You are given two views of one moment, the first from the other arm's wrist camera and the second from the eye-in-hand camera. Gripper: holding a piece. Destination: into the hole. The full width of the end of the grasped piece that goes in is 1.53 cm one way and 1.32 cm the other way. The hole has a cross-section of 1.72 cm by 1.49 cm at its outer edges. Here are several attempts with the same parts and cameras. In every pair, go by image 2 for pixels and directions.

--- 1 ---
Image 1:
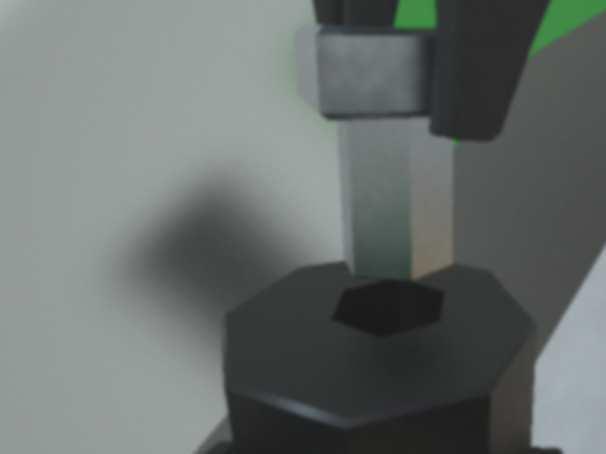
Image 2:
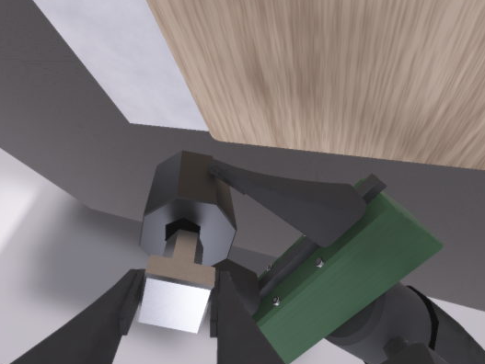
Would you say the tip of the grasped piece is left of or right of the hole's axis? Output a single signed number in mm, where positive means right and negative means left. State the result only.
1.5
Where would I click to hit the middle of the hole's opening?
[182, 233]
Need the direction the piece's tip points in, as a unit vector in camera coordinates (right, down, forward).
[0.02, -0.40, 0.91]

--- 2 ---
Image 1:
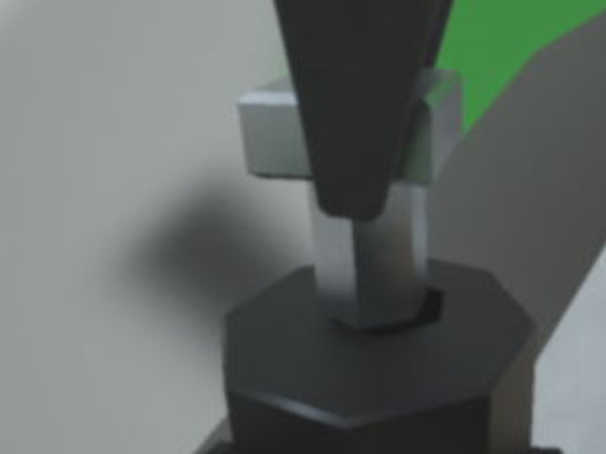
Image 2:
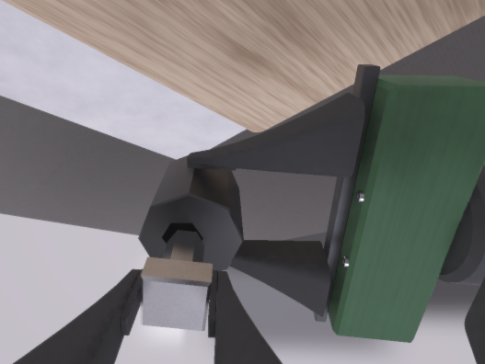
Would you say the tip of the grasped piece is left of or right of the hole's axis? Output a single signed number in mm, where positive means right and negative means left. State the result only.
1.9
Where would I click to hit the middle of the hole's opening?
[182, 238]
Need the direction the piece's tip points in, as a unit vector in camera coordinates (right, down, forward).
[0.02, -0.40, 0.91]
